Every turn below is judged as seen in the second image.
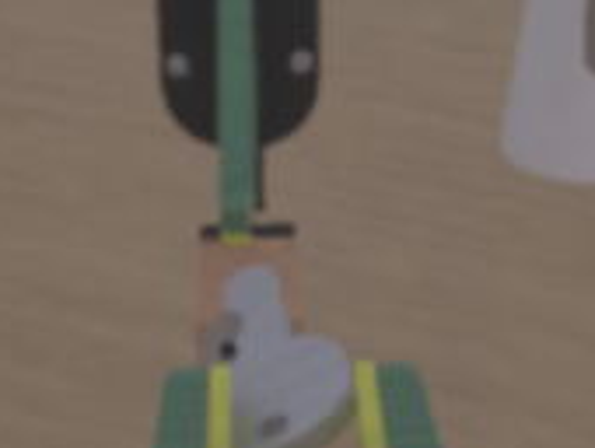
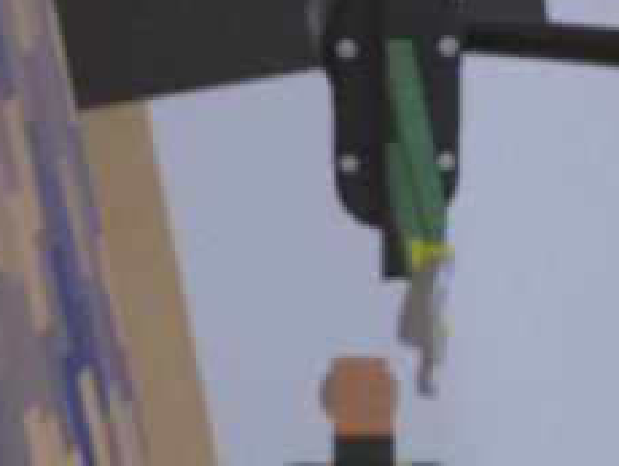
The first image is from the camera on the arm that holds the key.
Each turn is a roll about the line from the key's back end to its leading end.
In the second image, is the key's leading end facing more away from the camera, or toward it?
Toward
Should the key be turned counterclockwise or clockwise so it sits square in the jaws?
Counterclockwise
